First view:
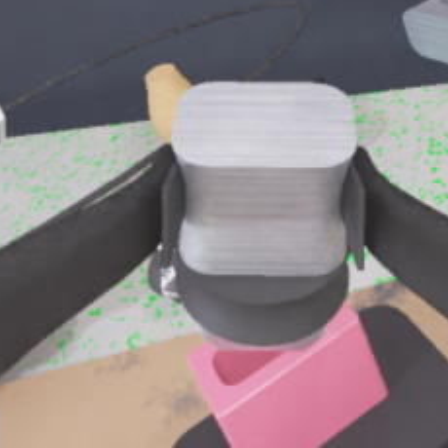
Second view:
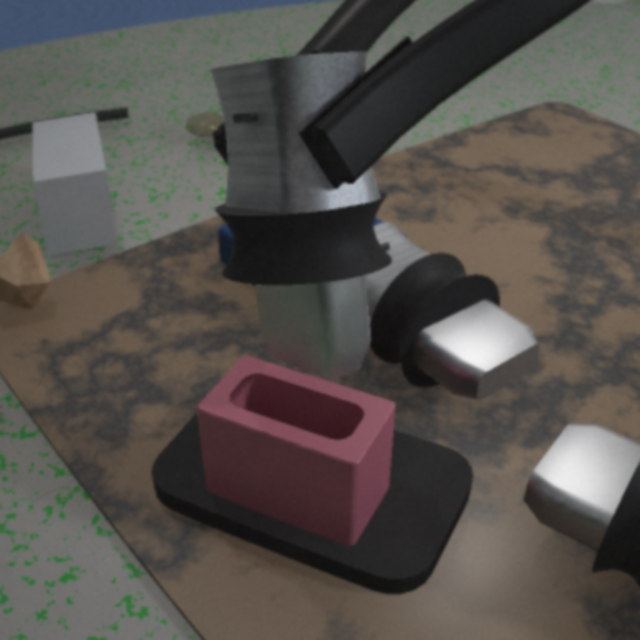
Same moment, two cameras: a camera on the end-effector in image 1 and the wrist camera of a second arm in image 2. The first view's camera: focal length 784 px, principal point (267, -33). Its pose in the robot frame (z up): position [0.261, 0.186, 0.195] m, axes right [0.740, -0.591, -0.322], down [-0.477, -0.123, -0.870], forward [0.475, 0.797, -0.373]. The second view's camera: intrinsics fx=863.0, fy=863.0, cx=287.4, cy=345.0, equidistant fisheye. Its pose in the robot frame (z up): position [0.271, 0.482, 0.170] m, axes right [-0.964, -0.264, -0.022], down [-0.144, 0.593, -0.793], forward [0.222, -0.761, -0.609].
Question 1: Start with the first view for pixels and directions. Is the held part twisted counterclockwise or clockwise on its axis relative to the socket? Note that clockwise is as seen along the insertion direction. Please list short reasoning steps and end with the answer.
Across its bottom, its midline runs from (211, 330) to (312, 332)
Matched to the socket, that would run from (215, 353) to (305, 310)
So it's rolled about 28° clockwise
So: Clockwise

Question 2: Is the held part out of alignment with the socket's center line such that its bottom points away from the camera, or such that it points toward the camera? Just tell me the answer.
Away

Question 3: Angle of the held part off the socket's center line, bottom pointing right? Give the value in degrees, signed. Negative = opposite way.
-15

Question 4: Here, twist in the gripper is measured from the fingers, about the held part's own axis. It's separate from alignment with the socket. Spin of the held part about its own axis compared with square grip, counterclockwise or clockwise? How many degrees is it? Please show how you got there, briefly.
Across its bottom, its midline runs from (211, 330) to (312, 332)
Square in the fingers, that would run from (211, 330) to (312, 332)
So it's rolled about 0°
So: 0°

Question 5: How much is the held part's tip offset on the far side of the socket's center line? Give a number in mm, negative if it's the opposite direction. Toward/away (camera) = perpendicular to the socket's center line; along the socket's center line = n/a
-6.4

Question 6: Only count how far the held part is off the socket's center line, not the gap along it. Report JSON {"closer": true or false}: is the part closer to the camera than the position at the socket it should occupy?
{"closer": true}
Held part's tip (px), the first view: (261, 331)
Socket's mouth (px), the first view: (270, 337)
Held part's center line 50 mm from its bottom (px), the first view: (263, 188)
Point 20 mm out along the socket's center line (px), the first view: (245, 281)
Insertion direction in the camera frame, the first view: [0.32, 0.87, 0.37]
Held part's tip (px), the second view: (315, 361)
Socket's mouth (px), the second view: (295, 405)
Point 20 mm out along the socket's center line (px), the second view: (294, 337)
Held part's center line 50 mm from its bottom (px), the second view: (294, 146)
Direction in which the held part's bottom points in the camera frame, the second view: [0.10, 0.95, 0.29]
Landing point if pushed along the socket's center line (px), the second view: (315, 392)
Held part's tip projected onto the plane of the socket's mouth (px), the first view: (273, 357)
